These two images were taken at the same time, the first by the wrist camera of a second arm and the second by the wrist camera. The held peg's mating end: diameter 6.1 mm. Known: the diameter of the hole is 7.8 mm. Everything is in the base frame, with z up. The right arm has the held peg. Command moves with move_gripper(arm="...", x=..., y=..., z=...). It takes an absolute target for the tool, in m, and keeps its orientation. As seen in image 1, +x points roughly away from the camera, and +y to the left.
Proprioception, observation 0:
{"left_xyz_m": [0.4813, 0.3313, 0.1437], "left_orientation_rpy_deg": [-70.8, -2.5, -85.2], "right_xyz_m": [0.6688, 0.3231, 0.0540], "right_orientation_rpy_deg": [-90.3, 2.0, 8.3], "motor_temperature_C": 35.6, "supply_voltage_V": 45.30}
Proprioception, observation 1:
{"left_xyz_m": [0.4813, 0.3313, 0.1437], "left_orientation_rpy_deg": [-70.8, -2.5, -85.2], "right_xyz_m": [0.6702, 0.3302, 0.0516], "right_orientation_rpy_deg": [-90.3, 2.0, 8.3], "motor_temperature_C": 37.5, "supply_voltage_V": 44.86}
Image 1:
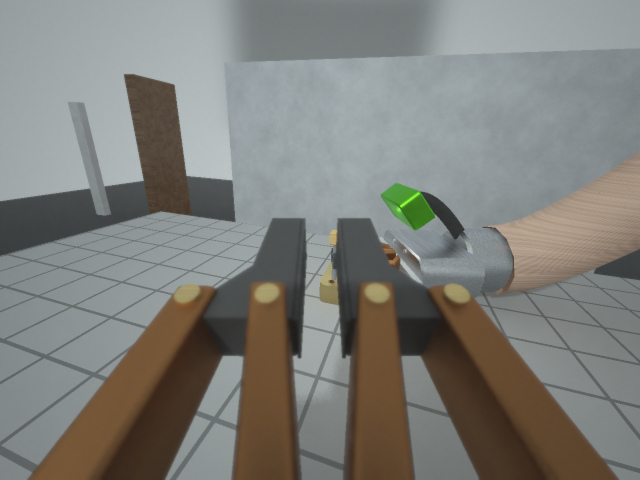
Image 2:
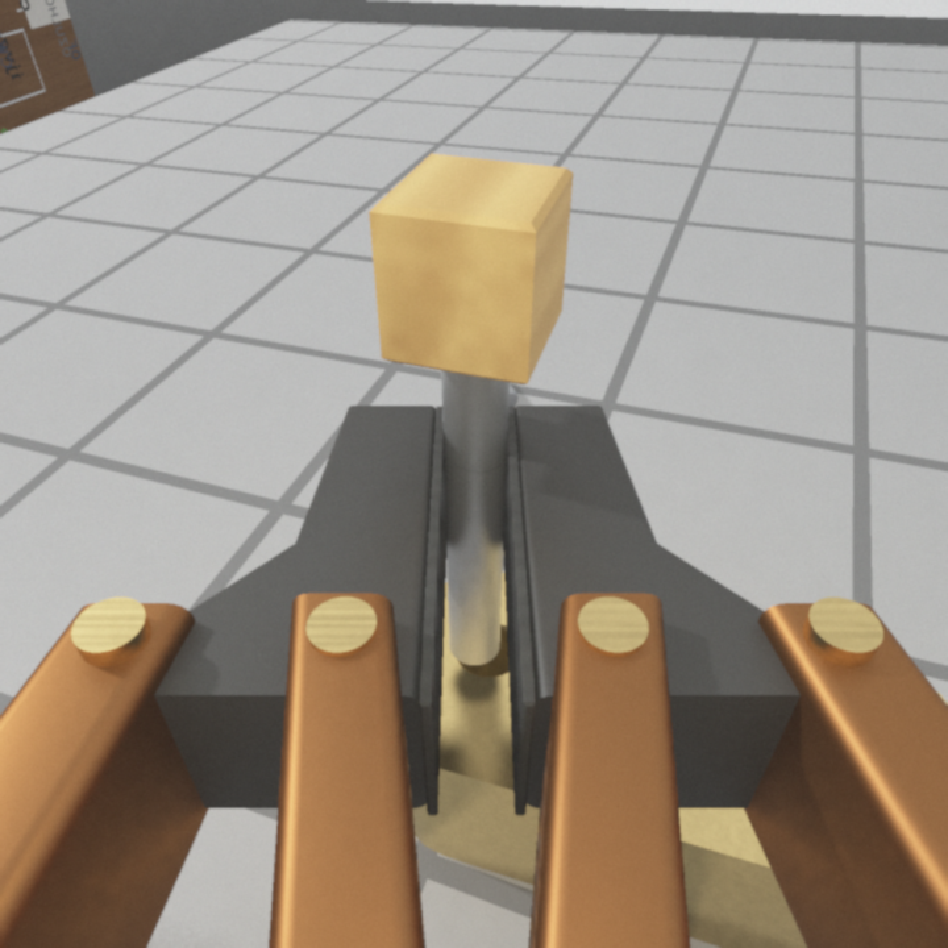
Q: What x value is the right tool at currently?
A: 0.6702
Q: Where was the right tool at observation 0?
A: [0.6688, 0.3231, 0.0540]
